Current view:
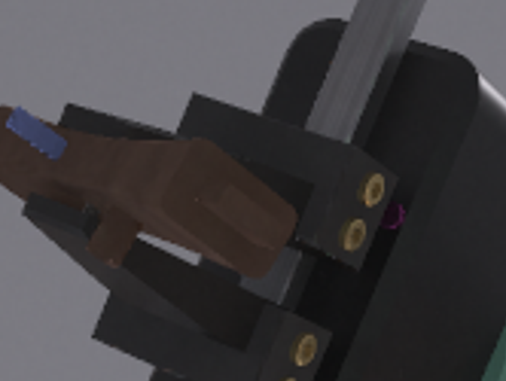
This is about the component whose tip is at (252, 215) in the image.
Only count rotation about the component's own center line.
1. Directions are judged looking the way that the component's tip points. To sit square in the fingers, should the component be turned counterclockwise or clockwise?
Clockwise
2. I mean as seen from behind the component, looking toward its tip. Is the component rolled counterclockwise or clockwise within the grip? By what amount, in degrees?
Counterclockwise, 10.2°
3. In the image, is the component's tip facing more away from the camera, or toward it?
Toward
